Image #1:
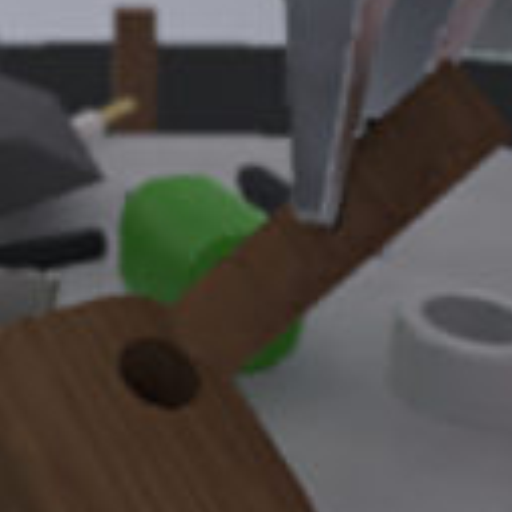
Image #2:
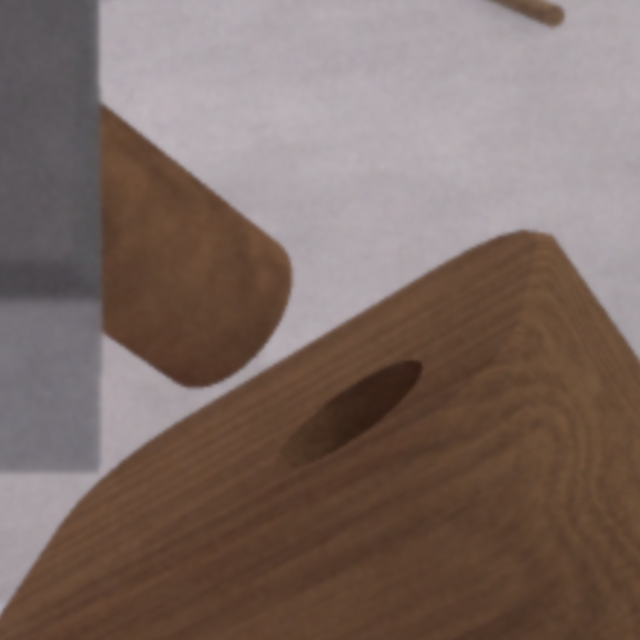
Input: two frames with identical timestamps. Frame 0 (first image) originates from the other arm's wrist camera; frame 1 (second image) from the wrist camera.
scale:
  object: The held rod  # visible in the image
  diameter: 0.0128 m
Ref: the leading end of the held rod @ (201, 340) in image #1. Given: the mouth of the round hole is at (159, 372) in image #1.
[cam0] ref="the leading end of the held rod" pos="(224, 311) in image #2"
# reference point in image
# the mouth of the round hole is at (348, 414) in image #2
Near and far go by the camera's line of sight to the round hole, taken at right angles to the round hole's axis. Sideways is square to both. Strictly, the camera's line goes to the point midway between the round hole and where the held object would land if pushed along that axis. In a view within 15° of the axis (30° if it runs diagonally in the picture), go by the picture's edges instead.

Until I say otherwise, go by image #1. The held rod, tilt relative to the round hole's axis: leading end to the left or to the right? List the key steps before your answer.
Leading end at (201, 340)
50 mm back along its center line: (477, 98)
If it were straight, that would be at (366, 61)
The difference has a component of 126.3 px to the right
At about 8.59 px/mm, that's 126.3 / 8.59 = 14.7 mm
Its tail end leans asin(14.7 / 50) = 17° that way, so its leading end points to the left
So: Left
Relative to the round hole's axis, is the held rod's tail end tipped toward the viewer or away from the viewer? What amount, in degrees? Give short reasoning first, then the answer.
If it were straight, the held rod would be seen about 46° from end-on
It's seen about 72° from end-on
Its tail end leans 72 - 46 = 26° away from the viewer, so its leading end points toward the viewer
So: 26° away
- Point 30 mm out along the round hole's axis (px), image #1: (241, 233)
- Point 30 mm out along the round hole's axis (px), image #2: (105, 84)
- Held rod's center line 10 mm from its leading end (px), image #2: (131, 243)
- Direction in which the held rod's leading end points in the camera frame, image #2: [0.70, 0.46, 0.55]
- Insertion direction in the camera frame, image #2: [0.60, 0.79, 0.15]
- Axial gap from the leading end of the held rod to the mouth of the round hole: 11.5 mm
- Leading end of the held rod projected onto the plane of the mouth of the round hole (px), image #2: (314, 433)
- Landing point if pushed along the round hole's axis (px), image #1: (171, 388)
